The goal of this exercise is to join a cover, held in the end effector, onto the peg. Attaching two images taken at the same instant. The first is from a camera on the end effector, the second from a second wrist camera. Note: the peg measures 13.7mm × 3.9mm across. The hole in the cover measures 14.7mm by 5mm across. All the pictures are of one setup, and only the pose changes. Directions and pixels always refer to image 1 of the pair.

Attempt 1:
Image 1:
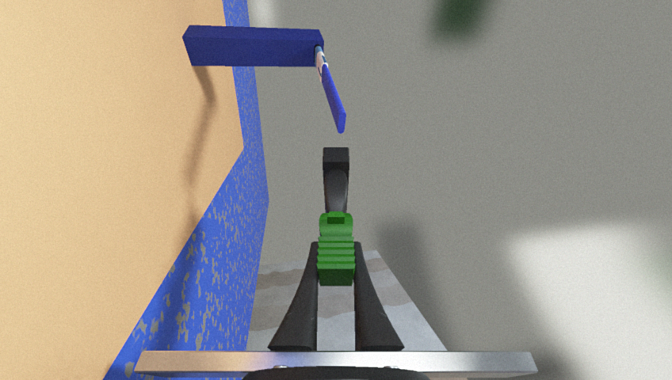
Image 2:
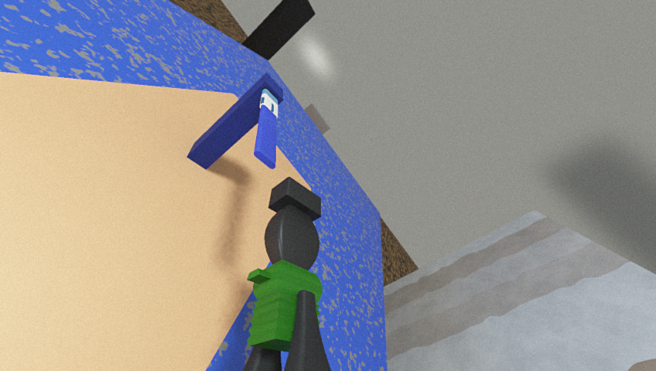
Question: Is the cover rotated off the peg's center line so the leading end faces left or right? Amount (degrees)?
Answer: right, 11 degrees
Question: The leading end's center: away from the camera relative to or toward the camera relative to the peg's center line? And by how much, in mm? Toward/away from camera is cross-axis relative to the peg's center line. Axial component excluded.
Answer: away, 24 mm
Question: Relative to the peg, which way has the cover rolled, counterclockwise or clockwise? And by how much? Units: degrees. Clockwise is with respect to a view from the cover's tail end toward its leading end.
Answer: counterclockwise, 5 degrees
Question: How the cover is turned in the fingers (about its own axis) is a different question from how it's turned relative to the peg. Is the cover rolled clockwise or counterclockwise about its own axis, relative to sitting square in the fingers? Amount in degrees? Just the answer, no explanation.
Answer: 0 degrees
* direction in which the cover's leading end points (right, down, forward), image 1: [0.00, -0.76, 0.65]

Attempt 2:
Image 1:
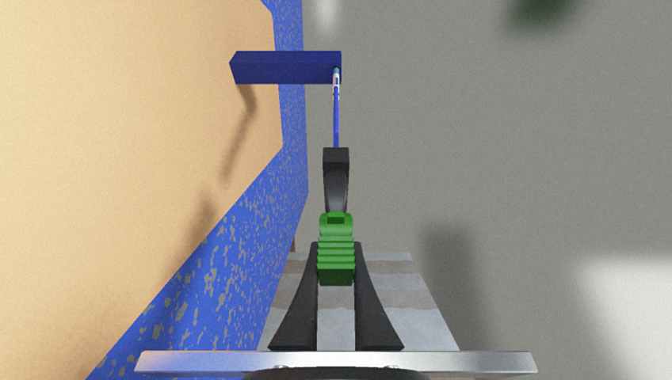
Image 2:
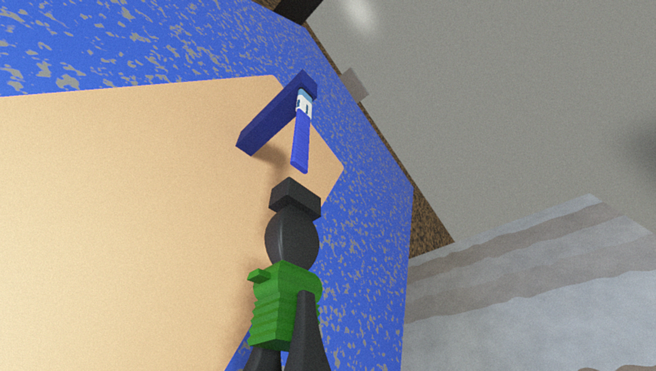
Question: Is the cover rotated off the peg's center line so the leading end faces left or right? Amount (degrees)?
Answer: 0 degrees
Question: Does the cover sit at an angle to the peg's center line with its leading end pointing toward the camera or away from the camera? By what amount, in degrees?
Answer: 0 degrees
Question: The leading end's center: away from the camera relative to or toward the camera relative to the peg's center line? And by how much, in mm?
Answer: 0 mm
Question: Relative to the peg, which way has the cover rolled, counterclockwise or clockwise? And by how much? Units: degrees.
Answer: 0 degrees
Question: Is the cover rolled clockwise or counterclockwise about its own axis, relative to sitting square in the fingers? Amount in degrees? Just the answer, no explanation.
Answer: 0 degrees
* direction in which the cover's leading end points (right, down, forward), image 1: [0.00, -0.76, 0.65]

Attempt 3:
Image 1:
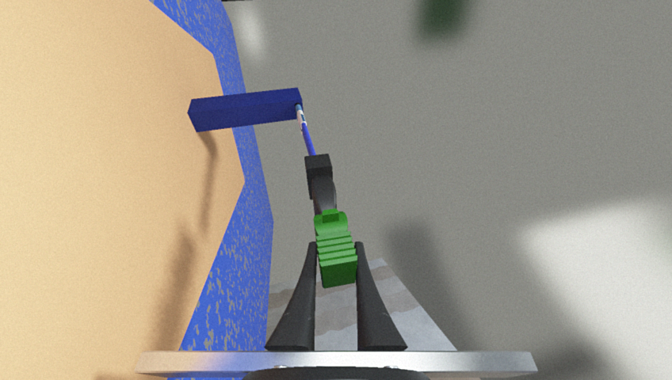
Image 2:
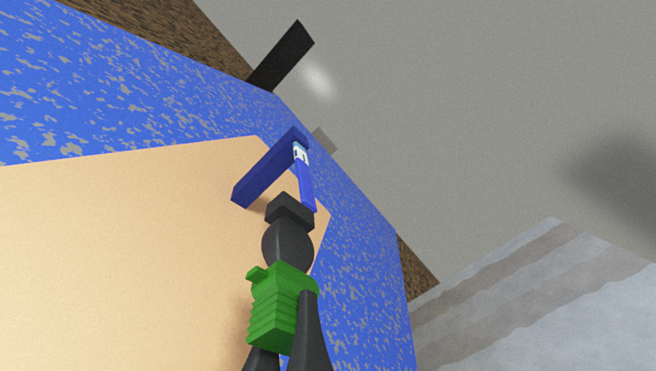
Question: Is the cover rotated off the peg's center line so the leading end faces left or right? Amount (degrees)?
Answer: right, 4 degrees
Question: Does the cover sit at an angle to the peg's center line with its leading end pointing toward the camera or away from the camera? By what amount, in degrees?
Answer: away, 3 degrees
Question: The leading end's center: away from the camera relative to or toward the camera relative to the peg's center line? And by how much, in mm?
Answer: toward, 15 mm
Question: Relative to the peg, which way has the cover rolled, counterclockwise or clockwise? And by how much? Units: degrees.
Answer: 0 degrees
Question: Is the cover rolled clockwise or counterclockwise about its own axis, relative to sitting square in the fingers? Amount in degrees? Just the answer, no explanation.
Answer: counterclockwise, 1 degree
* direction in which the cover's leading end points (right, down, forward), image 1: [-0.18, -0.67, 0.72]

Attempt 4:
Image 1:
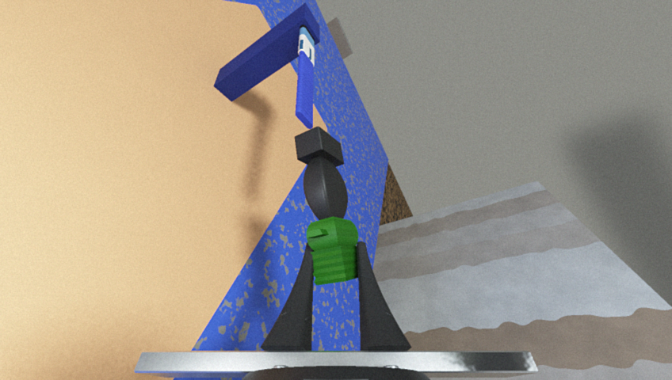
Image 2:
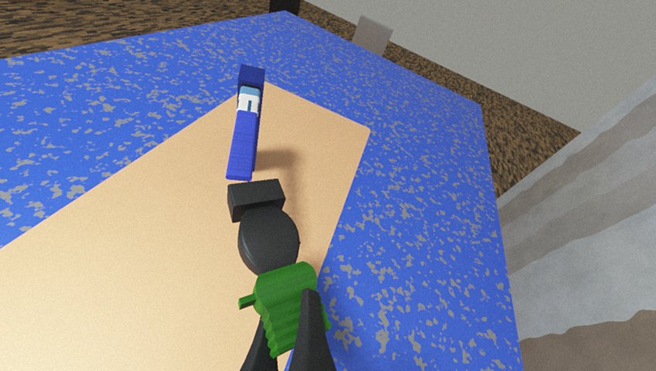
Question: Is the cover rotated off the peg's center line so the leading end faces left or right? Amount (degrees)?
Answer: left, 8 degrees
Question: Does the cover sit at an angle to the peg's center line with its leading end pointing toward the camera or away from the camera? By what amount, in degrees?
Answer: toward, 16 degrees
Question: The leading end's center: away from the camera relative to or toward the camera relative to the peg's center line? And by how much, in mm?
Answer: away, 4 mm
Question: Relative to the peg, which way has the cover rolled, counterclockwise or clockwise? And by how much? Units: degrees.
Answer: clockwise, 1 degree
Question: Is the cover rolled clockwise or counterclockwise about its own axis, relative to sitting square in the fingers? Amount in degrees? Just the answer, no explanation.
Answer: counterclockwise, 28 degrees
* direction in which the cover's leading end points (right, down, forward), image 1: [-0.16, -0.94, 0.30]
